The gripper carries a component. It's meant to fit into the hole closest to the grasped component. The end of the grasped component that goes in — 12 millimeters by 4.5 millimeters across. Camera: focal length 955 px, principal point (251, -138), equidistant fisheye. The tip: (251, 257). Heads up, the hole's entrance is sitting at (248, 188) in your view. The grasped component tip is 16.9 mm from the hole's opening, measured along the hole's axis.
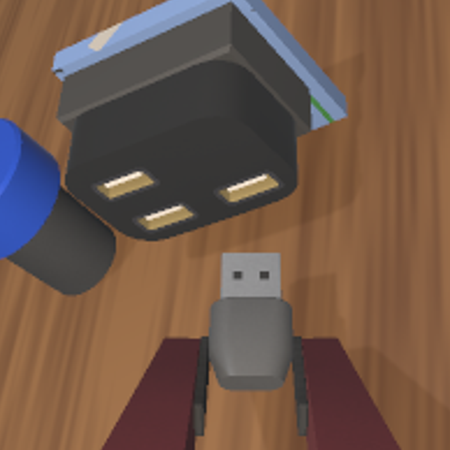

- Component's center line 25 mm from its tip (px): (251, 364)
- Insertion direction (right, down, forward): [0.00, -0.57, 0.82]
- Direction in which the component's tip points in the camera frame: [0.00, -0.57, 0.82]
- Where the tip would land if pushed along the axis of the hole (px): (251, 192)
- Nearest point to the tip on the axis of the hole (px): (248, 253)
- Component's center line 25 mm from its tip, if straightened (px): (251, 364)

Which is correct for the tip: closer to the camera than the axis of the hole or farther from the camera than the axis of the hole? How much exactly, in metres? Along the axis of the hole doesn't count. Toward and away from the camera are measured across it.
Farther, 0.002 m

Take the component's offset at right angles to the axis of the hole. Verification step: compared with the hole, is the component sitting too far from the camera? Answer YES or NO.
YES

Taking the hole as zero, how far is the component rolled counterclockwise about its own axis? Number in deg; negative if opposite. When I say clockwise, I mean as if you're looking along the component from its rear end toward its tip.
-32.3

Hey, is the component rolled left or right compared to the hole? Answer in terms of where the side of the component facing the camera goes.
Right
